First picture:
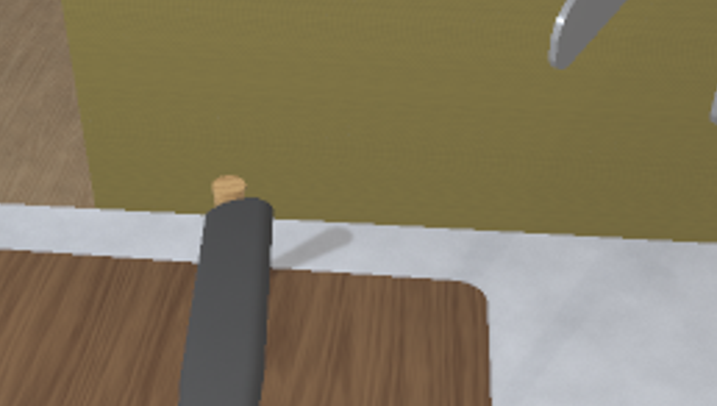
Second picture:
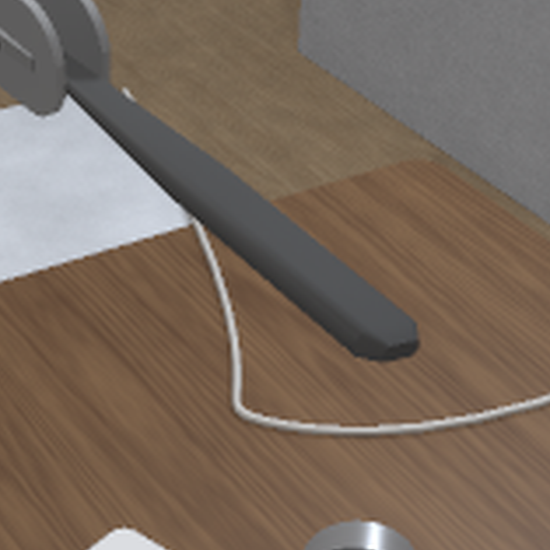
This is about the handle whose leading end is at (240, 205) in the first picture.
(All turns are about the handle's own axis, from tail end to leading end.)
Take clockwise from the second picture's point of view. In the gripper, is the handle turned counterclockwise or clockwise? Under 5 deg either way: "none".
Clockwise
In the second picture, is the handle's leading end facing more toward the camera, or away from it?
Toward
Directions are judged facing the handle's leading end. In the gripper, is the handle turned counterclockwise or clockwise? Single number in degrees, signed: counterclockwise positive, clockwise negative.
-12
